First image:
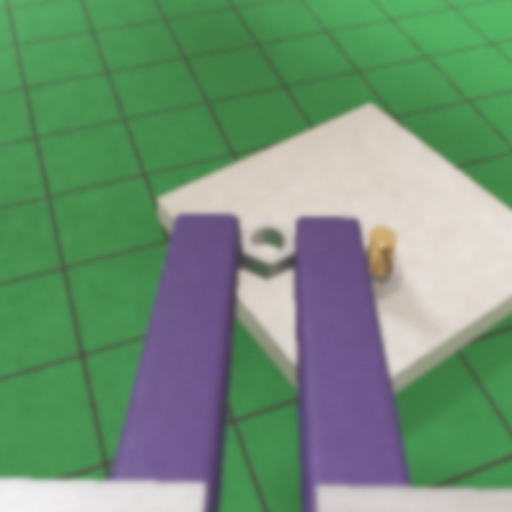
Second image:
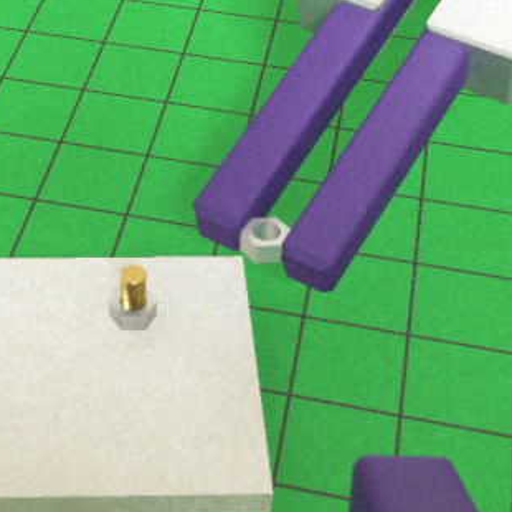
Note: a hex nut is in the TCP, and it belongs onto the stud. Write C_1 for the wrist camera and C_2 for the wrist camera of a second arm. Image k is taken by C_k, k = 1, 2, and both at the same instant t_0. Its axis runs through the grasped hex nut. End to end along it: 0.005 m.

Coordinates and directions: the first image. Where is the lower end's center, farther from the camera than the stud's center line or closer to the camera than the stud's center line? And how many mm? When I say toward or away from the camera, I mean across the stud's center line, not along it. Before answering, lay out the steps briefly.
The first image: lower end at [265, 258], stud at [383, 235]
The second image: lower end at [265, 249], stud at [133, 273]
Let g be the gap along the axis, d the offset away from the first image's camera, and s the offset to the right in the first image
s ≈ -22.7 mm
In the first image it looks -7.7 mm out along the axis: 0.7 g + 0.71 d + 0.07 s = -7.7
In the second image it looks 5.7 mm out along the axis: 0.7 g - 0.54 d + 0.46 s = 5.7
Solving: g = 9.3 mm, d = -17.8 mm
Answer: 17.8 mm closer
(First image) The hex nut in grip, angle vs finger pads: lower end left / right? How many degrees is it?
4° left
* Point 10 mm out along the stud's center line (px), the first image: [388, 200]
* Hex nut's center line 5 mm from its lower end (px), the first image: [268, 240]
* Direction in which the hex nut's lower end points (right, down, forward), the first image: [-0.10, 0.79, 0.60]
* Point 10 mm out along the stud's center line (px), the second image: [134, 241]
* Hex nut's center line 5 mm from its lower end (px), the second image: [266, 231]
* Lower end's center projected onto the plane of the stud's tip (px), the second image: [261, 278]
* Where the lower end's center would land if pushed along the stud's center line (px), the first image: [264, 290]
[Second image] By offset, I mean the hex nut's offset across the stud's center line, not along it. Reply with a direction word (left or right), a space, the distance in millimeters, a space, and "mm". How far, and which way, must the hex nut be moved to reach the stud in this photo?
left 28.8 mm
